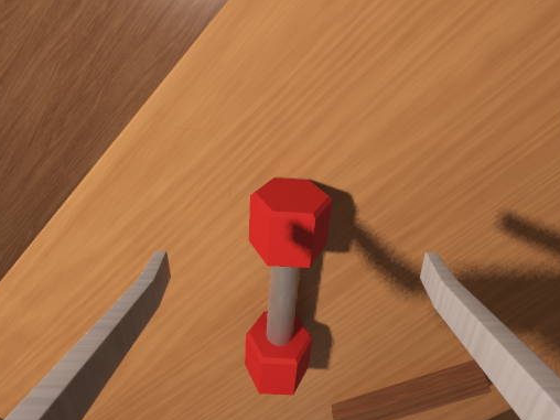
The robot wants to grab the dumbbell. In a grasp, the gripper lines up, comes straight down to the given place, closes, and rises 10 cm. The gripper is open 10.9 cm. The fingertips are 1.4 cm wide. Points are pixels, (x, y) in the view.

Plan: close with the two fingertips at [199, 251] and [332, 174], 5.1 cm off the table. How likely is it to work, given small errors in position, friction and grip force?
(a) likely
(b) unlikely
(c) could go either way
b
